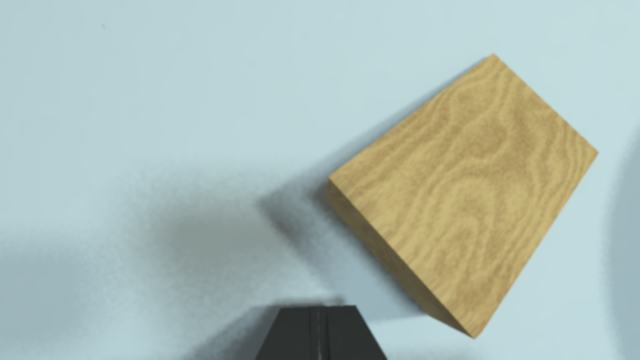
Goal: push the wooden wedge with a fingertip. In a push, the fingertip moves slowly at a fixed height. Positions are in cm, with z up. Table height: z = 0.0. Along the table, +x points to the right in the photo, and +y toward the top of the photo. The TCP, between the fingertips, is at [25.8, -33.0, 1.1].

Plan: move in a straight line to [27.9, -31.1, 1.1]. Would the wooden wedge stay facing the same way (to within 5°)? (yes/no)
yes

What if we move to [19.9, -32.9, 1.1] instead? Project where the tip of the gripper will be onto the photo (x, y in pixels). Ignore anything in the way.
[94, 311]
